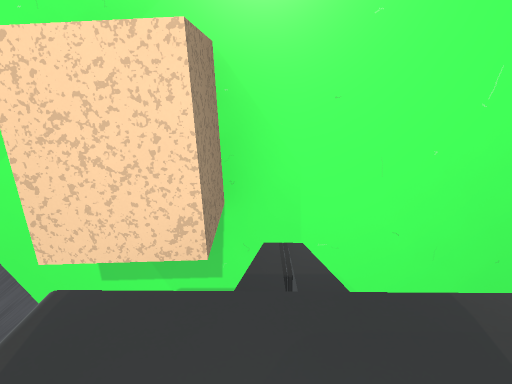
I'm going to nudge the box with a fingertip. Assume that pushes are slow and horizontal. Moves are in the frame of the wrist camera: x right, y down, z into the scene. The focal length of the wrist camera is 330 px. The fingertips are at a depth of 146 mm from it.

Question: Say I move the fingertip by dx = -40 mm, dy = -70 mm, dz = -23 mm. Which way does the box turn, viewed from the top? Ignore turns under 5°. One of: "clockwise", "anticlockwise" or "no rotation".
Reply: anticlockwise

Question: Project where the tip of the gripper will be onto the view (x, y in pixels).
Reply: (181, 72)

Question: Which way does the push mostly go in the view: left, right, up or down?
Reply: up

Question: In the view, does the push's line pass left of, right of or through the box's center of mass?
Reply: Right of it

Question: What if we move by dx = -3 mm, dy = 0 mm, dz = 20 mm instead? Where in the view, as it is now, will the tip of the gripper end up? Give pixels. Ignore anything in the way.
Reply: (273, 243)

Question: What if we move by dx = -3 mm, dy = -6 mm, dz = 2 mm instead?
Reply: (275, 235)

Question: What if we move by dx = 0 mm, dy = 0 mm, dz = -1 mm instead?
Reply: (282, 250)
